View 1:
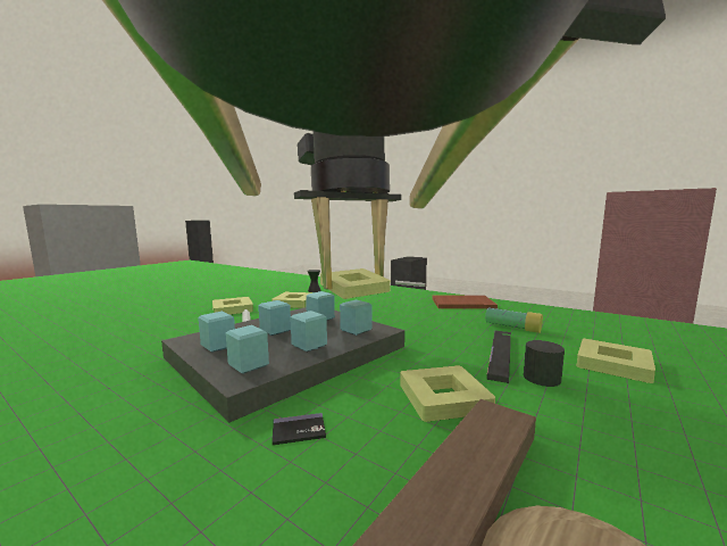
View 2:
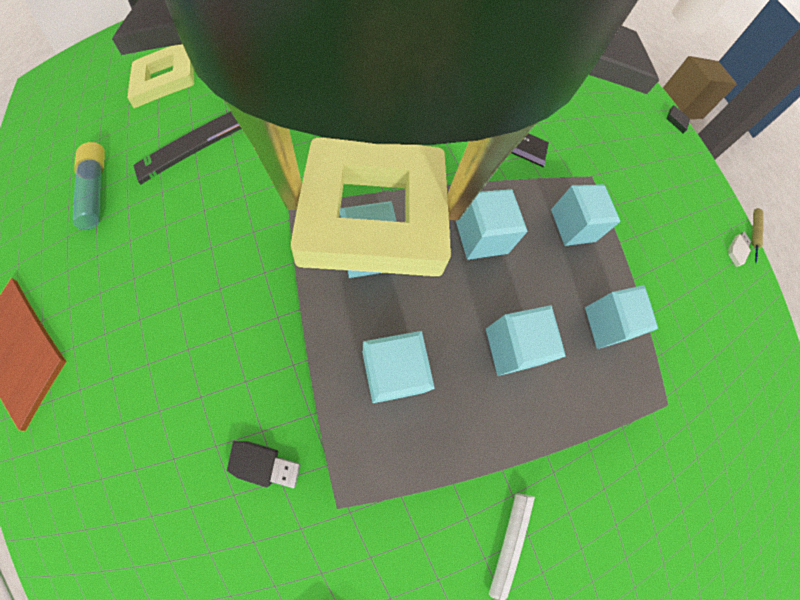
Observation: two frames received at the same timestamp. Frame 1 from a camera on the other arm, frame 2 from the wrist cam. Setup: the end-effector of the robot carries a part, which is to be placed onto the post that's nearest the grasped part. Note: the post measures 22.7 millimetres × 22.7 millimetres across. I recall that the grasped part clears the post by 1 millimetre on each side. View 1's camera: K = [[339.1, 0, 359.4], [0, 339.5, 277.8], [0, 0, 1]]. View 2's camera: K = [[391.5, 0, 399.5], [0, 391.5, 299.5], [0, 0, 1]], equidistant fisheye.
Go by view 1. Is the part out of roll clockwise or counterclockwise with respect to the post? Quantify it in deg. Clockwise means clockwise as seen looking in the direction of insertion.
clockwise, 13.5°
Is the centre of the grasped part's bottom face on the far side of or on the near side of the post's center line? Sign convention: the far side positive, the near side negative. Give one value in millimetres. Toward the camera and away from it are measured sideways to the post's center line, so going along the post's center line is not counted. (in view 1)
+1
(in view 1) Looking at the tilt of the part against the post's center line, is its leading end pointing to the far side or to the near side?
far side
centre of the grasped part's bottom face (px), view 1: (354, 287)
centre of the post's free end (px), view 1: (355, 302)
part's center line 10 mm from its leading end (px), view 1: (354, 278)
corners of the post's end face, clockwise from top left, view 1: (342, 302), (356, 299), (368, 302), (355, 306)
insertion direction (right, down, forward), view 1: [0.01, 0.98, 0.18]
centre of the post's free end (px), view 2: (370, 225)
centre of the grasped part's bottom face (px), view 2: (372, 210)
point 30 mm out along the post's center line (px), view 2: (373, 184)
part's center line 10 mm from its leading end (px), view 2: (374, 194)
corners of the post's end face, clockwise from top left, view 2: (344, 209), (388, 203), (397, 242), (351, 248)
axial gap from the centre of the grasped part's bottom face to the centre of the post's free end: 15 mm
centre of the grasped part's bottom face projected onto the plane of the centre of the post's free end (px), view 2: (371, 229)
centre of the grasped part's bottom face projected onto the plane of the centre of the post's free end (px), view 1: (354, 302)
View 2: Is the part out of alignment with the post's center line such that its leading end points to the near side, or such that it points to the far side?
near side
